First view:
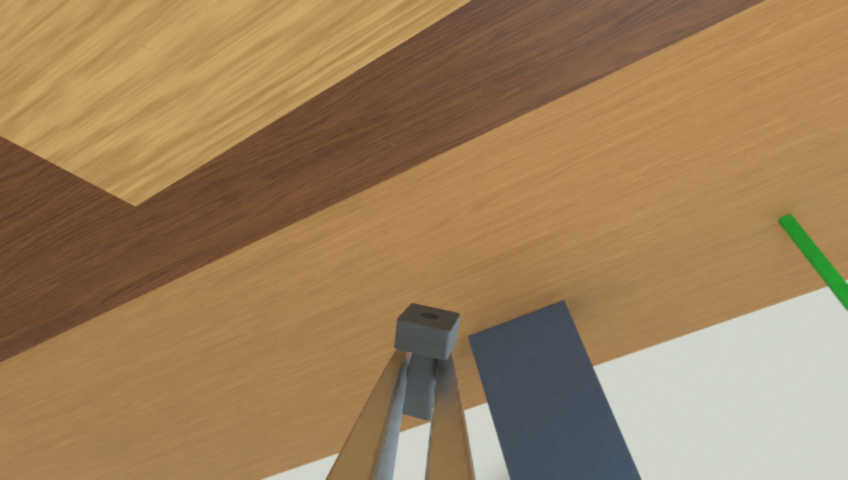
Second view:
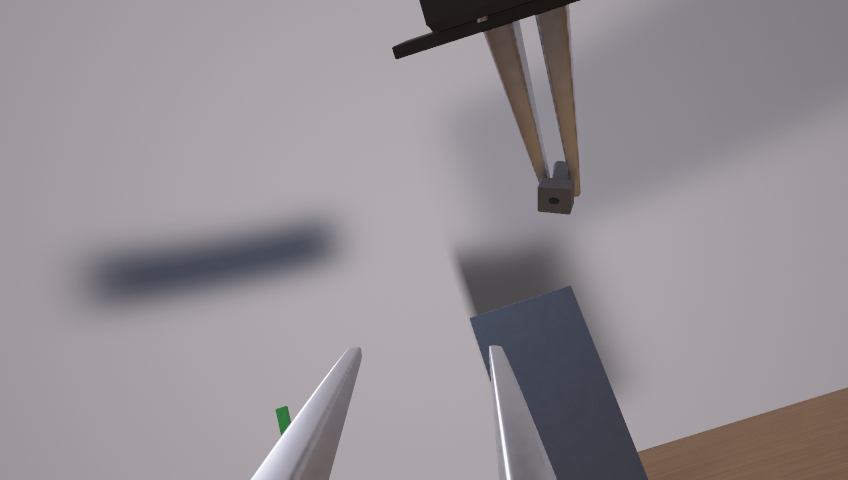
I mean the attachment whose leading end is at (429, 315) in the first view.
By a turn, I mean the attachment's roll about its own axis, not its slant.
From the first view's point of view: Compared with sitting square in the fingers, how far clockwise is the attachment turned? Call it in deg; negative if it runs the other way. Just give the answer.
12
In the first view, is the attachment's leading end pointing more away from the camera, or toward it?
Toward
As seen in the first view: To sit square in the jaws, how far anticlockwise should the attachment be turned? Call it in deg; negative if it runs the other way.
12
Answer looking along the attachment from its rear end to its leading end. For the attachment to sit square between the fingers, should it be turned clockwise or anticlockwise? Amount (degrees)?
Clockwise, 12°
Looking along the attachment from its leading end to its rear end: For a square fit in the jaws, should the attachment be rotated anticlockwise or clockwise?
Anticlockwise
